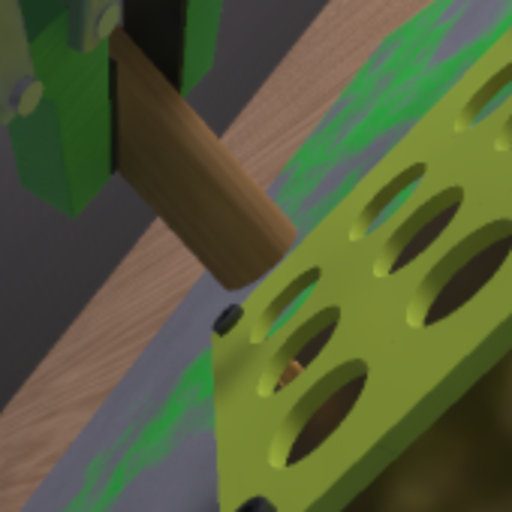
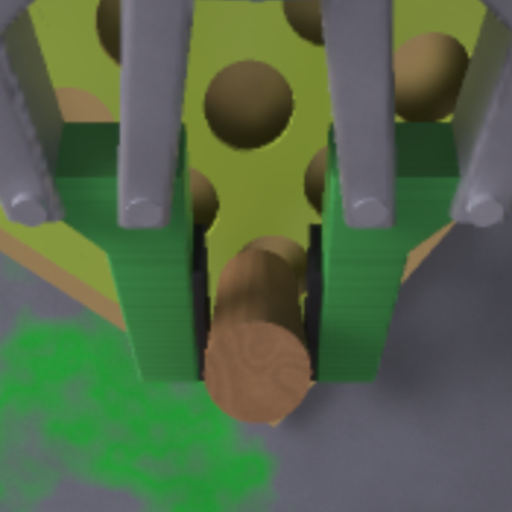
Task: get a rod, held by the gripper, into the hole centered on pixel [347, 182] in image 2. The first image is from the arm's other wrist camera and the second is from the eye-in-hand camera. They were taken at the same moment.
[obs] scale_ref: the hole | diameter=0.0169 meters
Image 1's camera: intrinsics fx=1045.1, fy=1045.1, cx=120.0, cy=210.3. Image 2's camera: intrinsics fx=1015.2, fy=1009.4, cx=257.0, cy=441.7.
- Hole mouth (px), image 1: [298, 350]
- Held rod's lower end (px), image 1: [259, 257]
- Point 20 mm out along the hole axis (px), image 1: [195, 257]
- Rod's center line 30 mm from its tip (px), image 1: [140, 124]
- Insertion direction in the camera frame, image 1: [0.74, 0.67, 0.07]
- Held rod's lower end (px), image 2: [257, 288]
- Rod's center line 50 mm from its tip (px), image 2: [257, 363]
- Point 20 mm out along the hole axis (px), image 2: [358, 215]
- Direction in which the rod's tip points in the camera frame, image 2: [0.00, -0.37, 0.93]
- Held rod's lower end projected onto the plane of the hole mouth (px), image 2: [256, 273]
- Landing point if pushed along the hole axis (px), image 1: [295, 290]
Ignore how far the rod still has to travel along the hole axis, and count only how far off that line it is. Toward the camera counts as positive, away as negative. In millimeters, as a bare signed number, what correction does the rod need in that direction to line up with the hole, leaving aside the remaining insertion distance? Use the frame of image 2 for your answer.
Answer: 15
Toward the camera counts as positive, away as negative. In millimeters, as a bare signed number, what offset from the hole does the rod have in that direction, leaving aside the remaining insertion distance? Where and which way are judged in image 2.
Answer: -15
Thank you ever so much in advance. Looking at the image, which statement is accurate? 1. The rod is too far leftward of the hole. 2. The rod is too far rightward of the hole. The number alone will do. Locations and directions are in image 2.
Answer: 1
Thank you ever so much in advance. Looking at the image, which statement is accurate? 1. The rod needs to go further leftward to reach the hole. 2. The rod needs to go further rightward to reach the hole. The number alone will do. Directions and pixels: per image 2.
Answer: 2
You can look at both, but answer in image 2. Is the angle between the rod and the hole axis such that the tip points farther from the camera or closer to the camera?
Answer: Farther
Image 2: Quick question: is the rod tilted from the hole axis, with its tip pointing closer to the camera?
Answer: No
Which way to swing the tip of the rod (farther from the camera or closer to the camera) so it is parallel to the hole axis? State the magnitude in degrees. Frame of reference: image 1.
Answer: Closer, 8 degrees
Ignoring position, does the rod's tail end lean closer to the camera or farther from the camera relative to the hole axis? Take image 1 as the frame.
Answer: Closer
